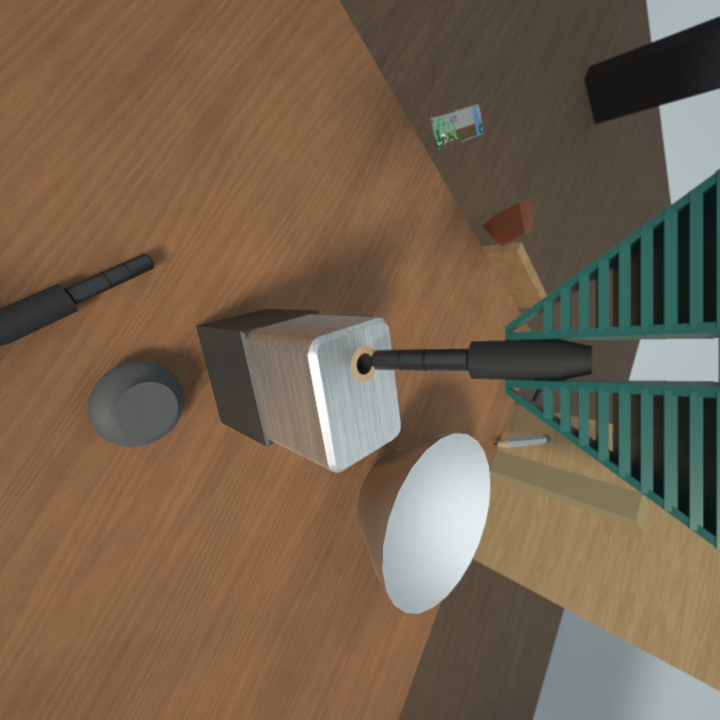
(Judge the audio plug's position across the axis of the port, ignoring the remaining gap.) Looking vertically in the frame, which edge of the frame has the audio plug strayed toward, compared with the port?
The top edge

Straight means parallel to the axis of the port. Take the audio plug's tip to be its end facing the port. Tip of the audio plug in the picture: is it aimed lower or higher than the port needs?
lower

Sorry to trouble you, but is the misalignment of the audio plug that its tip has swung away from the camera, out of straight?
No

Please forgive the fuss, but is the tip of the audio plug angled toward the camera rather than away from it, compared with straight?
Yes

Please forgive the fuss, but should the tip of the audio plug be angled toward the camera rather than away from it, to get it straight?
No
